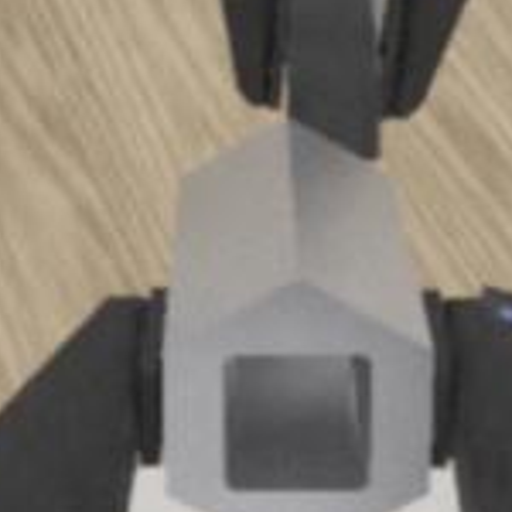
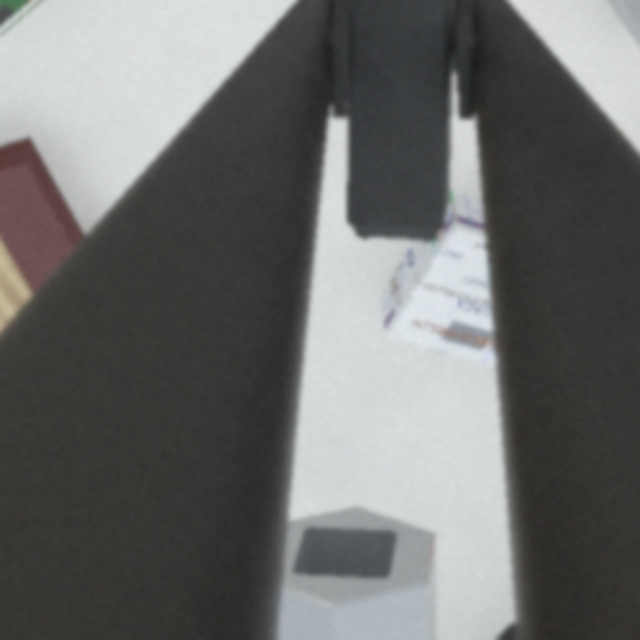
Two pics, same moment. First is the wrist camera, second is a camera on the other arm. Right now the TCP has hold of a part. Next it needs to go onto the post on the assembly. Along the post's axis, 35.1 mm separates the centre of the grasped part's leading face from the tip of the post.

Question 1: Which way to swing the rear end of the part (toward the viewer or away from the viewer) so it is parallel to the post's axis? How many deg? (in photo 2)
away, 2 degrees

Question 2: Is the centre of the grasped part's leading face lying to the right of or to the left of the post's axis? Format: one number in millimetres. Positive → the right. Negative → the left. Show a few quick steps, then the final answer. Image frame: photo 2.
Leading end at (345, 552), post at (398, 229)
Gap along the axis ≈ 35.1 mm
Pushed straight on, it lands at (351, 229)
Its miss has a component of 47.0 px to the left
Scale that way ≈ 10.2 px/mm
Offset = 47.0 / 10.2 = 4.6 mm
Answer: -4.6

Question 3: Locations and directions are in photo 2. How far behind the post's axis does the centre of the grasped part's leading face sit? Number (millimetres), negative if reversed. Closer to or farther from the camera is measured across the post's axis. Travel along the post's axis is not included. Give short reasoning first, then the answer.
Photo 2: leading end at (345, 552), post at (398, 229)
Photo 1: leading end at (285, 234), post at (334, 122)
Let g be the gap along the axis, d the offset away from photo 2's camera, and s the offset to the right in photo 2
s ≈ -4.6 mm
In photo 2 it looks 33.0 mm out along the axis: 0.94 g - 0.35 d - 0.01 s = 33.0
In photo 1 it looks 9.2 mm out along the axis: 0.29 g + 0.95 d + 0.15 s = 9.2
Solving: g = 35.0 mm, d = -0.3 mm
Answer: -0.3

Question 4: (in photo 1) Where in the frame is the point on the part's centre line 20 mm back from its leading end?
(290, 313)

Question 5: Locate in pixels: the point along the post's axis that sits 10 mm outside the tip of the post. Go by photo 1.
(335, 153)

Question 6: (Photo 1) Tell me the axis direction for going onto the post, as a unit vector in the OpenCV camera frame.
[0.01, -0.37, 0.93]

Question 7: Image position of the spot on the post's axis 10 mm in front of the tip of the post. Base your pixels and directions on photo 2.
(396, 324)

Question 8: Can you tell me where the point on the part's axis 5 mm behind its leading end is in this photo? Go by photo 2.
(346, 596)

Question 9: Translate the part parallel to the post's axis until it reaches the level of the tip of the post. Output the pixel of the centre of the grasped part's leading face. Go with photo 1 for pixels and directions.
(288, 115)

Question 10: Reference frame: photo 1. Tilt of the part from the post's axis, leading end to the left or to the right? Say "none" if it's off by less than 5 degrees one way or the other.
none

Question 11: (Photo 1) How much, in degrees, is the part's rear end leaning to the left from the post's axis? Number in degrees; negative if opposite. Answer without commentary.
-1
